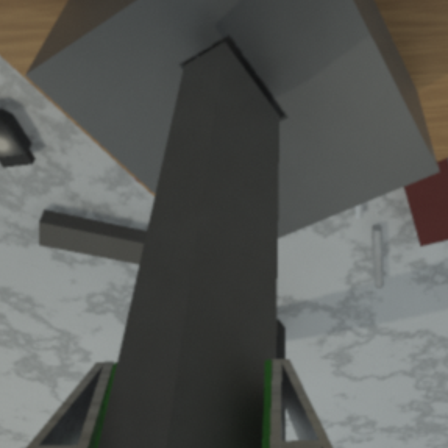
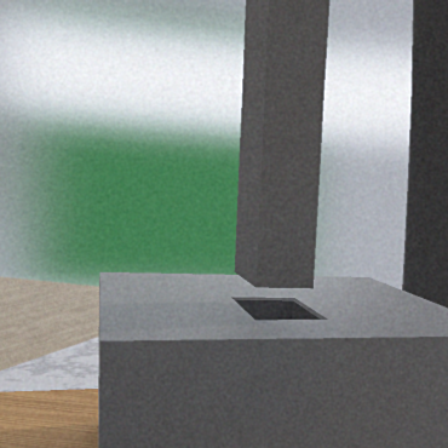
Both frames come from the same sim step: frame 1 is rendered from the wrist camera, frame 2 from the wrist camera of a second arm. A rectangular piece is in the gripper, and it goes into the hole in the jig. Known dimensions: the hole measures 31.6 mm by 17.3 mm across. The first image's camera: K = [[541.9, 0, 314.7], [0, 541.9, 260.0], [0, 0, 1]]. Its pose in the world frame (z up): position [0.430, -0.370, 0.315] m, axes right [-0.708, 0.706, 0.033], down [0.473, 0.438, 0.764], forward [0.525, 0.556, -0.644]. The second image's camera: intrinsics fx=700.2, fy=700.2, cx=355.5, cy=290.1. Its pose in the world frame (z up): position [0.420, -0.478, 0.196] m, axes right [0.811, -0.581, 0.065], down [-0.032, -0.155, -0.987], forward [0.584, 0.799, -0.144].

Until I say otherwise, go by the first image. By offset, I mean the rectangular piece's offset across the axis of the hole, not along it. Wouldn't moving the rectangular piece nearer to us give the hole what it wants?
No

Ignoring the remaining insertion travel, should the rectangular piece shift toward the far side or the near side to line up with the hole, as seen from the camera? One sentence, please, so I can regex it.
It should shift toward the far side.

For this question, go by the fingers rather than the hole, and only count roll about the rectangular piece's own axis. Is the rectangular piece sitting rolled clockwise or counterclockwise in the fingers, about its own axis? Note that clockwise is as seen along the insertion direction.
counterclockwise

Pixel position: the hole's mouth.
(236, 91)

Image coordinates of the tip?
(234, 92)

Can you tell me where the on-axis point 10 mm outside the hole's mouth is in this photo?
(234, 110)

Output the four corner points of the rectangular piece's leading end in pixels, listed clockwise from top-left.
(184, 65), (224, 41), (279, 116), (242, 135)

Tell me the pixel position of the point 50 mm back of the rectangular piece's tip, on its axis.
(221, 210)

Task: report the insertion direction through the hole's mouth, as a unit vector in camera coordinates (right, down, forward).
[-0.03, -0.76, 0.64]

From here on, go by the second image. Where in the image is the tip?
(271, 279)

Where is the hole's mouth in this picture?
(276, 307)

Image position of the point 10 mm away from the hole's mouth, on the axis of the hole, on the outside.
(278, 271)

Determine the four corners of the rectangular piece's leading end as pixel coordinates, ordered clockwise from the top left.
(234, 272), (284, 273), (313, 288), (255, 287)

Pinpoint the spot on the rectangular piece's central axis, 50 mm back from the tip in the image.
(281, 82)

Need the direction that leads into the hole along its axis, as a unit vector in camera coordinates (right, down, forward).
[-0.07, 0.99, 0.14]

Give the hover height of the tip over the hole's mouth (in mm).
8.2 mm

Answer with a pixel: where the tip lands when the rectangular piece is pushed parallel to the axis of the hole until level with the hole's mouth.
(270, 310)

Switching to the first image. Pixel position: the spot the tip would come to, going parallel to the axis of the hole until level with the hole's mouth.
(235, 77)

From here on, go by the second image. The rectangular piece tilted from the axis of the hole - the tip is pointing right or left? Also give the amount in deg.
0.0 degrees
